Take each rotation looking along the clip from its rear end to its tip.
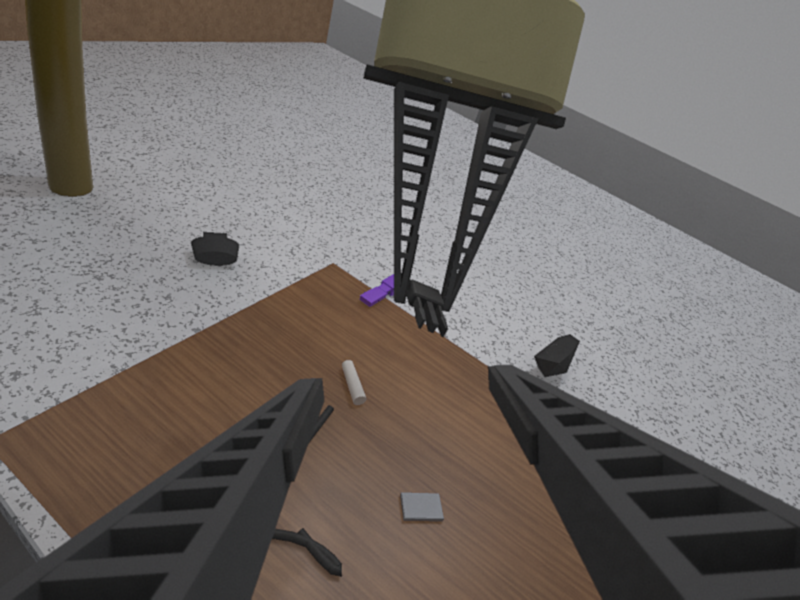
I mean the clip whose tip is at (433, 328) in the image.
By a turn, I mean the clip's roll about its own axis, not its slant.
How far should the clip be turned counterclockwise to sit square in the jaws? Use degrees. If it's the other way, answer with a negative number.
-12.1
